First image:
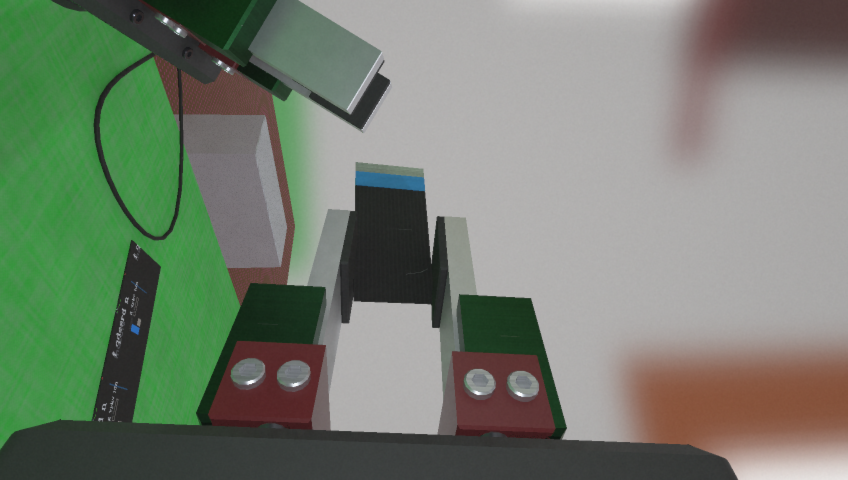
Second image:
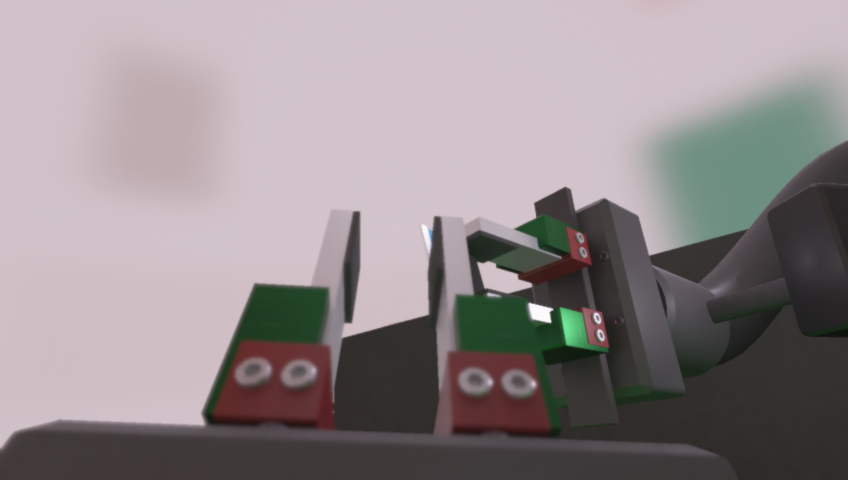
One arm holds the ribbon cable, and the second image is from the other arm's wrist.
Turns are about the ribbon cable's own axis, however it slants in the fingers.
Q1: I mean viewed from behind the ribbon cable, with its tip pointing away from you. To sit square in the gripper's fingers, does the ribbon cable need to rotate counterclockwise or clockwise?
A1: Counterclockwise
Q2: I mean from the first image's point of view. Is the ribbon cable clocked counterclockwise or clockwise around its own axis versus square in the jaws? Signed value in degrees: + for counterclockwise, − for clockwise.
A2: -8.1
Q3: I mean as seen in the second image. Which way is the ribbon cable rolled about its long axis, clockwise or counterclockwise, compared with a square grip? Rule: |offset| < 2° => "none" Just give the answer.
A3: Counterclockwise
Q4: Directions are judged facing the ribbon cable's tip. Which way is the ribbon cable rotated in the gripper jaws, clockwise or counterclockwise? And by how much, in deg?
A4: Counterclockwise, 8.1°
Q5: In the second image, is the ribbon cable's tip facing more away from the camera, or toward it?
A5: Toward
